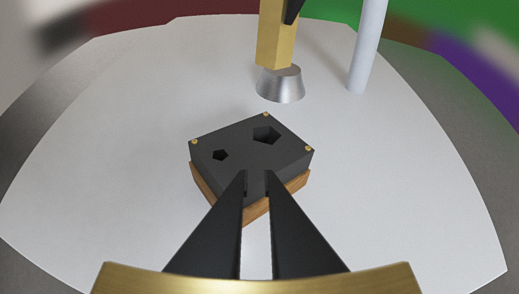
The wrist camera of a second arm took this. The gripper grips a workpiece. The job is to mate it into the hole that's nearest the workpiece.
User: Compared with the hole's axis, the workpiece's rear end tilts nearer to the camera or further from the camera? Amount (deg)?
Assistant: 0.0 deg
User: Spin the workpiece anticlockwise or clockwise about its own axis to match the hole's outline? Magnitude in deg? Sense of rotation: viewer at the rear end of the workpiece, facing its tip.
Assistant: anticlockwise, 16.7 deg
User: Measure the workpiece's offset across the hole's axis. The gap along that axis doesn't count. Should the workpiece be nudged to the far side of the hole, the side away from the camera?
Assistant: No
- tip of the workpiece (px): [272, 63]
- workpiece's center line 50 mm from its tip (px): [278, 9]
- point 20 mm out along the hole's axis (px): [268, 119]
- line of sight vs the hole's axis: 50.5 deg
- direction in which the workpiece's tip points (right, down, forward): [-0.08, 0.73, 0.68]
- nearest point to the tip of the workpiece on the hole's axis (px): [275, 67]
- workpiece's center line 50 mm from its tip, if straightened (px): [278, 9]
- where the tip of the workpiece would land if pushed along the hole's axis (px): [263, 130]
